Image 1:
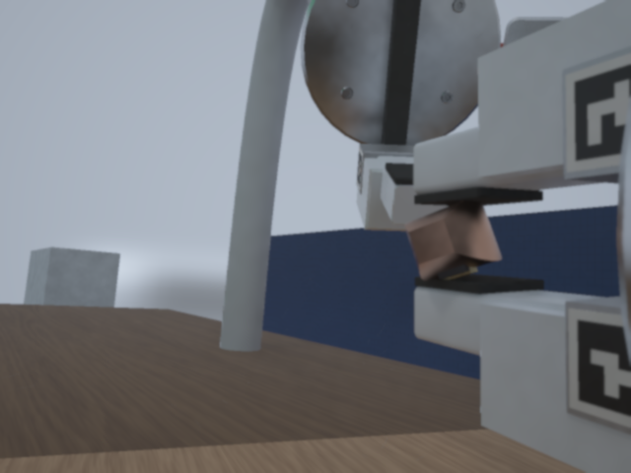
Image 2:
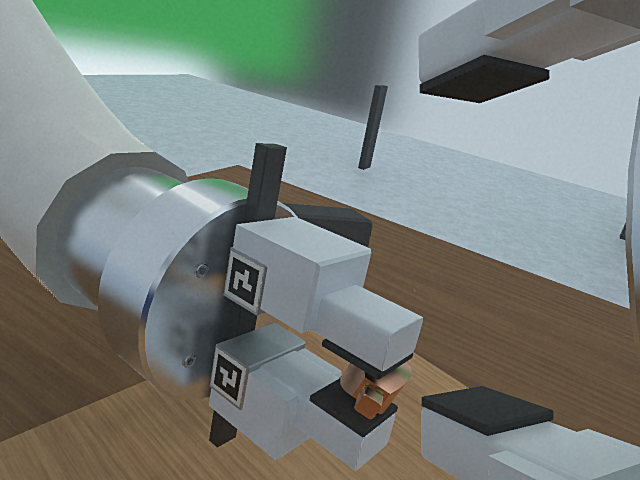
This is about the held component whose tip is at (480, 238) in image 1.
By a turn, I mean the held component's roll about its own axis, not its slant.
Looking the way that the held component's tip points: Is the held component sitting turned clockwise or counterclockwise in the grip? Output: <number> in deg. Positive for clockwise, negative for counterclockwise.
-18.3

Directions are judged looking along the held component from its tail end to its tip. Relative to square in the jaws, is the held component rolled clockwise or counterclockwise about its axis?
Counterclockwise

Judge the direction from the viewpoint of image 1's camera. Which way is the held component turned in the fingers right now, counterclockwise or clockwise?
Counterclockwise
